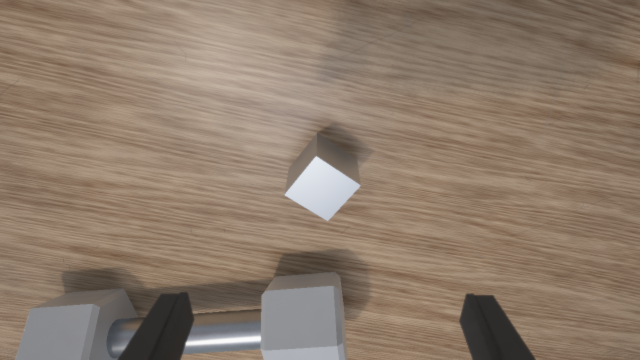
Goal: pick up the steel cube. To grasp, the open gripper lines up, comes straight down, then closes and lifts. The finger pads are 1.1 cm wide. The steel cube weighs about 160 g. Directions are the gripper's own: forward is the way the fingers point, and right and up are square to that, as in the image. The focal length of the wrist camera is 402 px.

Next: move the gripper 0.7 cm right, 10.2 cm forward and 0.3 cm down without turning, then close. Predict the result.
A finger catches its edge, and pushes it aside.
